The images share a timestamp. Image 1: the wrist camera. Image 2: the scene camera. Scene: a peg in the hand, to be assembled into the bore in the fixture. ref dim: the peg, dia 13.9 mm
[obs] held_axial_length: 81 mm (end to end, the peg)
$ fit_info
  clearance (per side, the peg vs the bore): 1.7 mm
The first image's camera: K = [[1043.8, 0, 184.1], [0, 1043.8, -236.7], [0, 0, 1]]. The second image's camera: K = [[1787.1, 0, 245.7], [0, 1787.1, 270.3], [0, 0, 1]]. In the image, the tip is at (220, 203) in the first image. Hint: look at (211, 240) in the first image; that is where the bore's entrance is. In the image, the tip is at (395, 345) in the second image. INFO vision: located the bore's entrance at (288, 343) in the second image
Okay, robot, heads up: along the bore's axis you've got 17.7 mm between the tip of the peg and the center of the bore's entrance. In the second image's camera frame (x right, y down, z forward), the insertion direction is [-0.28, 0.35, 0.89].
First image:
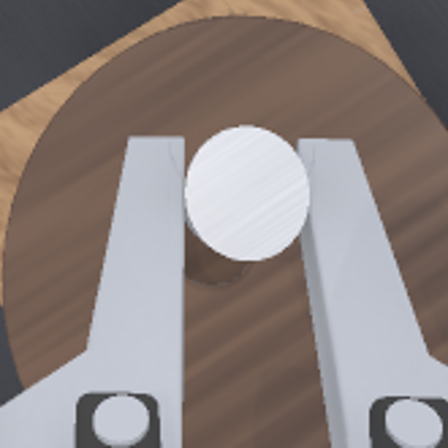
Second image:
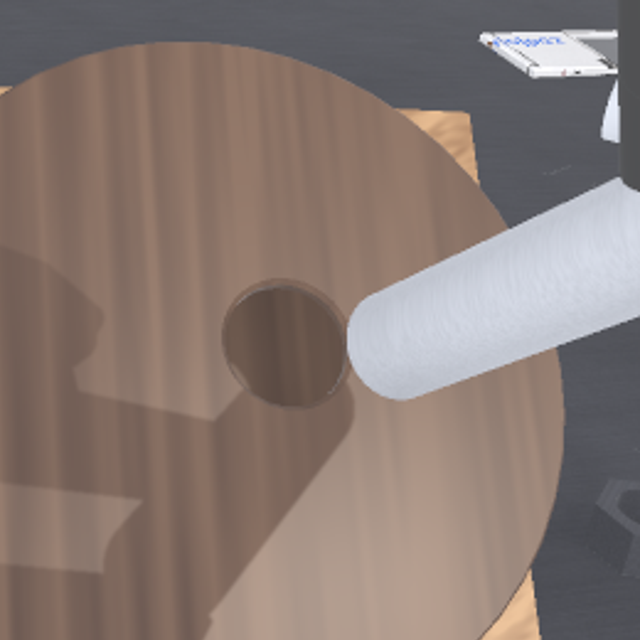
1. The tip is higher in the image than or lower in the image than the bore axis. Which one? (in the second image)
Lower

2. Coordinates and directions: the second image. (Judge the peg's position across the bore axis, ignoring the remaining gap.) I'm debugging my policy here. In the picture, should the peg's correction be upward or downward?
Upward

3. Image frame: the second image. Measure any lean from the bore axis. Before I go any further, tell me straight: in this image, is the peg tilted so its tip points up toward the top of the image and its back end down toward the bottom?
Yes

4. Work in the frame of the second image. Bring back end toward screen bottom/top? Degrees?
Toward screen top, 5°

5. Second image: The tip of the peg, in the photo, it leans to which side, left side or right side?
left

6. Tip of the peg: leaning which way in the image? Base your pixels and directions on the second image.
Left

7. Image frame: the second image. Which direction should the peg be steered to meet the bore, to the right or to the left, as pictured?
It should be steered to the left.

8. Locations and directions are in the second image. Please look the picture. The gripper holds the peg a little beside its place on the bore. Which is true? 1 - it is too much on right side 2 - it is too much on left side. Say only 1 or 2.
1
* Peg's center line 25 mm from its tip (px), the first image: (225, 200)
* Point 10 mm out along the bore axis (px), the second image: (312, 318)
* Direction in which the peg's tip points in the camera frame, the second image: [-0.43, 0.25, 0.87]
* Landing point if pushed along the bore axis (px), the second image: (347, 386)
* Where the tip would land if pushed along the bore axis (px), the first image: (217, 187)

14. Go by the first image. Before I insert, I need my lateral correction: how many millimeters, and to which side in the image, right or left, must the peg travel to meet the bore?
1 mm, left

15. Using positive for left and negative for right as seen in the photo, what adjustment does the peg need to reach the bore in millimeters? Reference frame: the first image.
+1 mm
